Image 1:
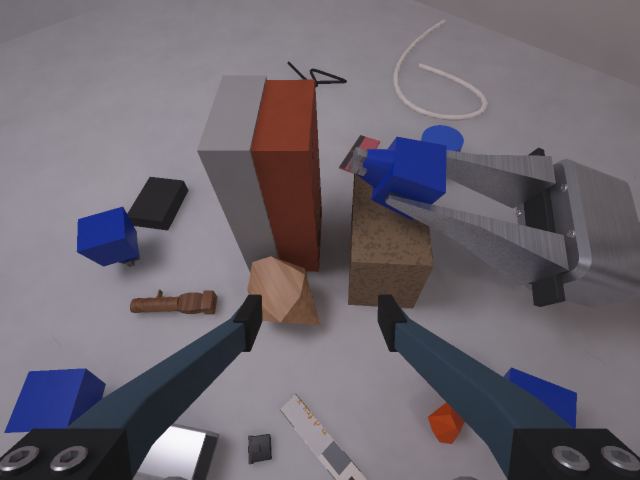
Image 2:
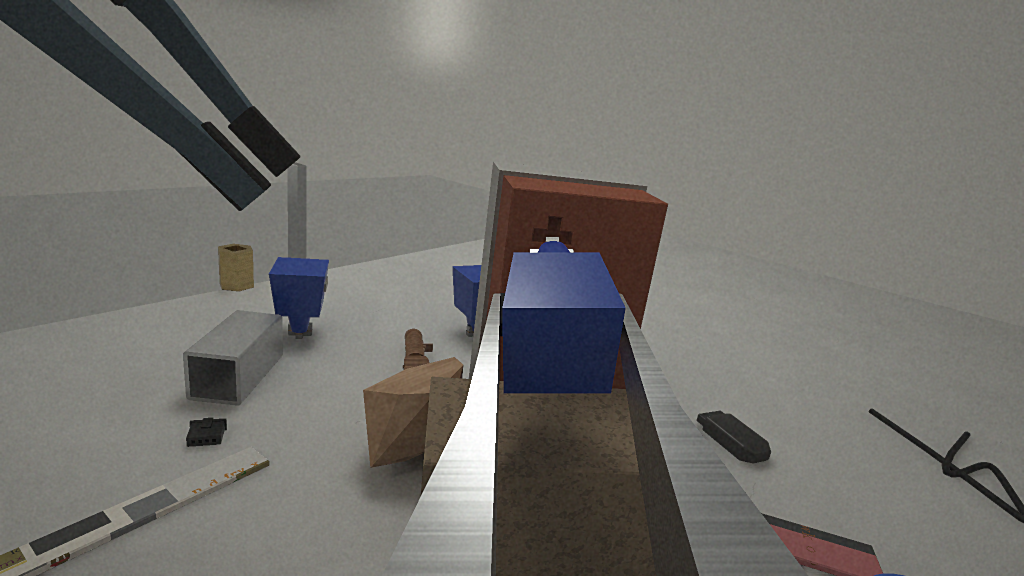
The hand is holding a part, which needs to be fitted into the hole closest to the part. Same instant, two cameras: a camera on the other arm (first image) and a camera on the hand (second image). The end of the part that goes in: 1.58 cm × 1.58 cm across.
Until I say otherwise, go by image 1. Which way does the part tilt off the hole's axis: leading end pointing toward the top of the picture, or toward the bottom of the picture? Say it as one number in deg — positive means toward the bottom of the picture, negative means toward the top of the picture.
-18

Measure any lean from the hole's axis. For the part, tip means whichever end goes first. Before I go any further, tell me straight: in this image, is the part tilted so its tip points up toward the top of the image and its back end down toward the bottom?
Yes

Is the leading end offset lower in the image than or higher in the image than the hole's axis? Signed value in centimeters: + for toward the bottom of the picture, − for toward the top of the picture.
0.4

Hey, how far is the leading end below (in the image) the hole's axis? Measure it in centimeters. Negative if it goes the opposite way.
0.4

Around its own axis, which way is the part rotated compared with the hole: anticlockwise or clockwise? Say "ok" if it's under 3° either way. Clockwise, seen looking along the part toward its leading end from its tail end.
Anticlockwise

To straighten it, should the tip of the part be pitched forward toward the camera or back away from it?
The tip should be pitched back away from the camera.

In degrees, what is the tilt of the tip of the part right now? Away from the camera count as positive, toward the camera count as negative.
-10°

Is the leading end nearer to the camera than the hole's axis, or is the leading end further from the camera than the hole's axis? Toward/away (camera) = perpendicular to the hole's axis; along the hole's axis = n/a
Nearer

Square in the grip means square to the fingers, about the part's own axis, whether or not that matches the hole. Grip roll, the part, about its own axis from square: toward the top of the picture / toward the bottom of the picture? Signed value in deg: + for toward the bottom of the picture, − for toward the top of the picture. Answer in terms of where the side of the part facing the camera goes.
0
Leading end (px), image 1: [353, 159]
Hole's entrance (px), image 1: [312, 152]
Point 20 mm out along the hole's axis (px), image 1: [345, 152]
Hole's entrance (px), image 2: [552, 237]
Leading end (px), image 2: [551, 253]
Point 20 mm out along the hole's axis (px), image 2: [563, 250]
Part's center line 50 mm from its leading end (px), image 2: [560, 350]
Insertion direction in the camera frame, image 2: [-0.13, -0.34, 0.93]
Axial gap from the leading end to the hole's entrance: 2.5 cm
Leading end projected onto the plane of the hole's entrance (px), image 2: [539, 236]
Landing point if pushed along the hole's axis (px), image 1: [312, 159]

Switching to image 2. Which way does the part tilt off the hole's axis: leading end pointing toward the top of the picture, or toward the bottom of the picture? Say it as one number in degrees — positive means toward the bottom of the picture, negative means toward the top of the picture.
-19
